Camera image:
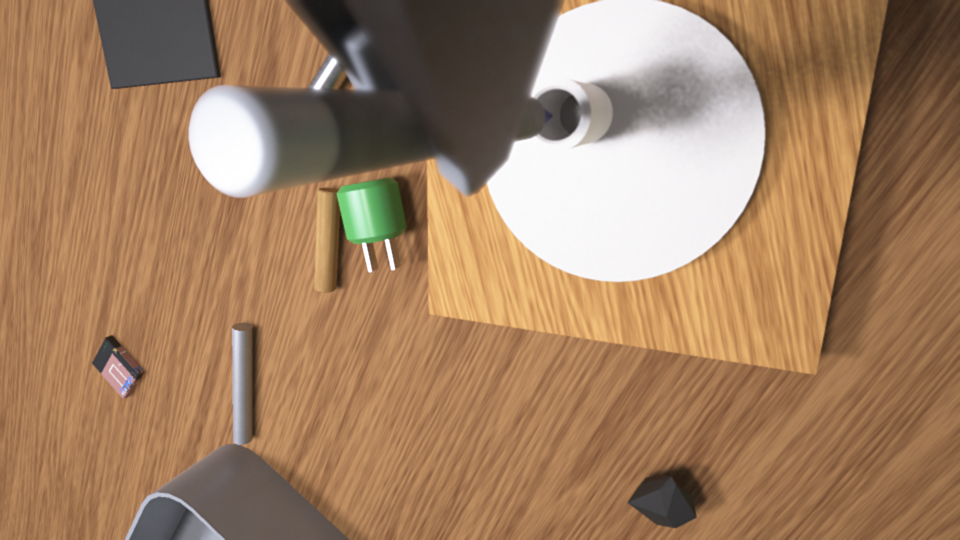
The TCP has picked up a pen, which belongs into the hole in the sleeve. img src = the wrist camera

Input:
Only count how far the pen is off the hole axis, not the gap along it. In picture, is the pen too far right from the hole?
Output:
No
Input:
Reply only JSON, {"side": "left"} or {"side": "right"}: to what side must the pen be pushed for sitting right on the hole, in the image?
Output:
{"side": "right"}
